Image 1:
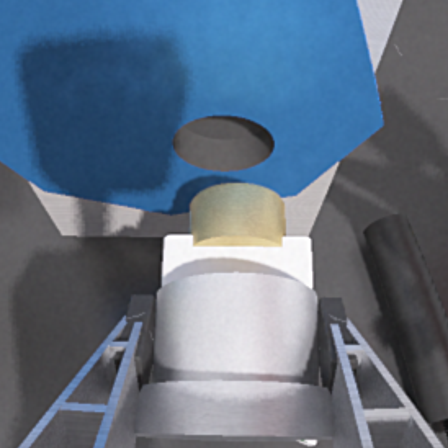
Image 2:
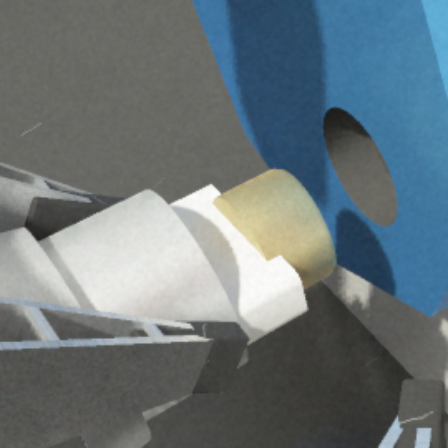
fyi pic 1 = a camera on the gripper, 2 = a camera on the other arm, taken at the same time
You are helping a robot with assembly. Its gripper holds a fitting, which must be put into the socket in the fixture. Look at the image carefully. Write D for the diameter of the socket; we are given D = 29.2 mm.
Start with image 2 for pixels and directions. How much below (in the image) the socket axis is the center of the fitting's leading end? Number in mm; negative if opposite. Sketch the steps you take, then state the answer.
Tip at [304, 221], socket at [359, 168]
Gap along the axis ≈ 17.9 mm
Pushed straight in, it lands at [370, 185]
Its miss has a component of 20.7 px down in the image
Scale that way ≈ 4.51 px/mm
Offset = 20.7 / 4.51 = 4.6 mm
Final answer: 4.6
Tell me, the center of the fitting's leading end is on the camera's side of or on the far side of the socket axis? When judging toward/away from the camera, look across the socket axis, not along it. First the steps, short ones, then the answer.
Image 2: tip at [304, 221], socket at [359, 168]
Image 1: tip at [237, 204], socket at [223, 145]
Let g be the gap along the axis, d the offset away from image 2's camera, and s the offset downward in image 2
s ≈ 4.6 mm
In image 2 it looks 16.0 mm out along the axis: 0.92 g + 0.38 d = 16.0
In image 1 it looks 4.2 mm across the axis (right is positive): -0.7 d + 0.71 s = 4.2
Solving: g = 17.9 mm, d = -1.3 mm
Final answer: Camera's side
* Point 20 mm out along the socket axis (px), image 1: [222, 207]
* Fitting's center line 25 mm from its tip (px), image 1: [236, 292]
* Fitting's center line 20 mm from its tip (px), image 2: [224, 263]
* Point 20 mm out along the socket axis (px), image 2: [284, 207]
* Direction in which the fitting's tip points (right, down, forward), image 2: [0.79, -0.49, 0.35]
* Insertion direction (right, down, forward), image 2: [0.79, -0.49, 0.35]
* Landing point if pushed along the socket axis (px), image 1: [238, 150]
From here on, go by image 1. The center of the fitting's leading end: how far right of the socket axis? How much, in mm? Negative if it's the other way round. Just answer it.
4.2
